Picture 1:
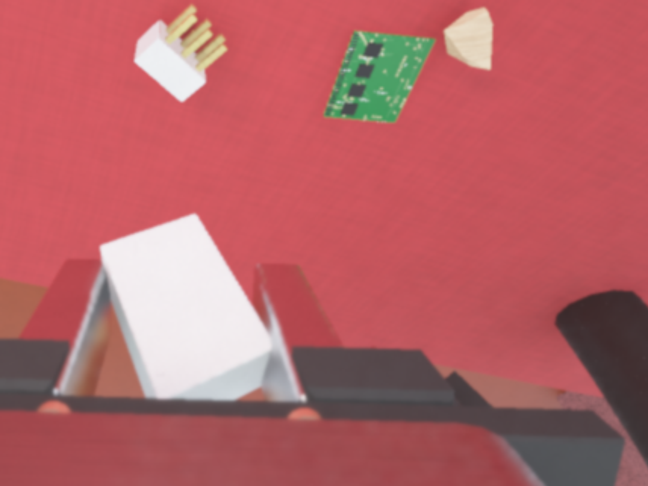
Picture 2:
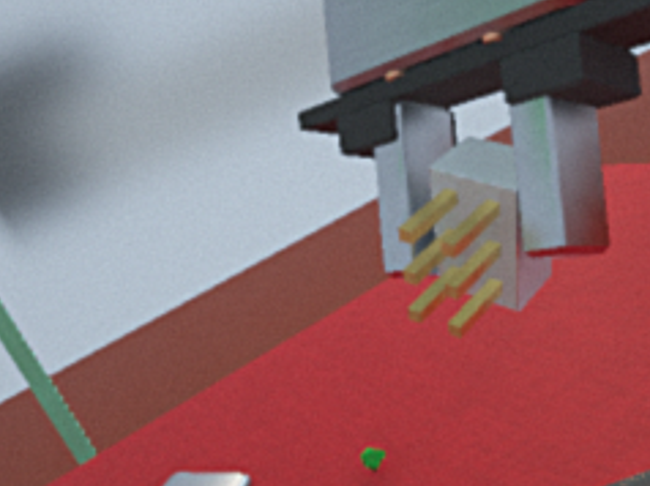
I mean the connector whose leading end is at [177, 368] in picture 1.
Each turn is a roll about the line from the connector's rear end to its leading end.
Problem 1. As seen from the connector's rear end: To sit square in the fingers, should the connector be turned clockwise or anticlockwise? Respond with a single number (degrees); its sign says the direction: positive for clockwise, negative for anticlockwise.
25
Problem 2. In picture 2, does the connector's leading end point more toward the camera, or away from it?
toward
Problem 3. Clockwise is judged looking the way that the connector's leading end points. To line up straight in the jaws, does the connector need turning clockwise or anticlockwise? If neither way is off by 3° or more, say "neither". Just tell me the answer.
clockwise
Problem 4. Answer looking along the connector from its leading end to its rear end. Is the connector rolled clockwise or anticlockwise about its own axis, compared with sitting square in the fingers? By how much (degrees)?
25° clockwise
